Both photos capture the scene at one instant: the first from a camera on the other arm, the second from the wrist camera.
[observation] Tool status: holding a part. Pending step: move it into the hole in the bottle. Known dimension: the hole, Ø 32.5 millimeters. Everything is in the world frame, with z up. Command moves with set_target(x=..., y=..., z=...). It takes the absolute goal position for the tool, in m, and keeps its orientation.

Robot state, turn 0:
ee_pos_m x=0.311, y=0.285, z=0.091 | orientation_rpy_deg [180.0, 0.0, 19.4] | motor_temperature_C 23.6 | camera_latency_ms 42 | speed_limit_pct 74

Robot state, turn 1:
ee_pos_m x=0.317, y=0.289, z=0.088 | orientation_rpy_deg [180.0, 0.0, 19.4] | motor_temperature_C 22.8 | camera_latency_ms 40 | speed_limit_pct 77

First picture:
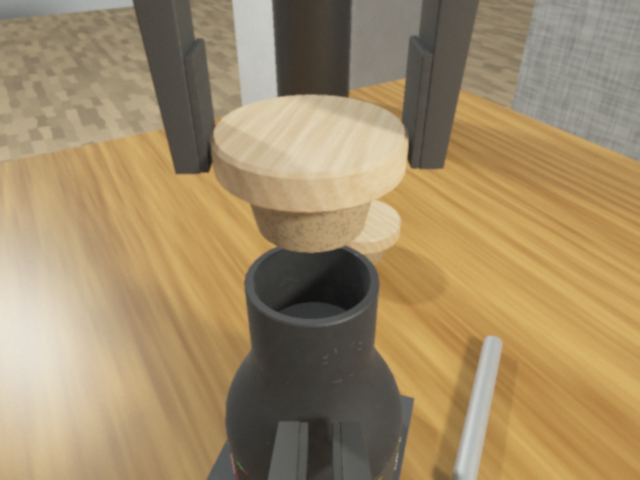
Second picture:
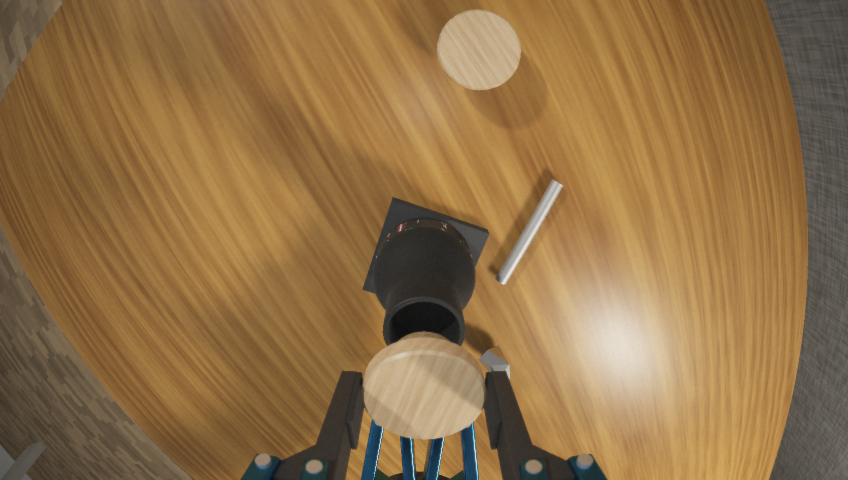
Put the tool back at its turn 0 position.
set_target(x=0.311, y=0.285, z=0.091)

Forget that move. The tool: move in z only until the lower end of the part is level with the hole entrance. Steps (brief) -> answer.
Now at x=0.317, y=0.289, z=0.088
Move by x=0.000, y=0.000, z=-0.019
x: 0.317 + 0.000 = 0.317
y: 0.289 + 0.000 = 0.289
z: 0.088 - 0.019 = 0.069
So: set_target(x=0.317, y=0.289, z=0.069)

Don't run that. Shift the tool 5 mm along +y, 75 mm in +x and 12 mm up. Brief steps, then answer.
Now at x=0.317, y=0.289, z=0.088
Move by x=0.075, y=0.005, z=0.012
x: 0.317 + 0.075 = 0.392
y: 0.289 + 0.005 = 0.294
z: 0.088 + 0.012 = 0.100
So: set_target(x=0.392, y=0.294, z=0.100)
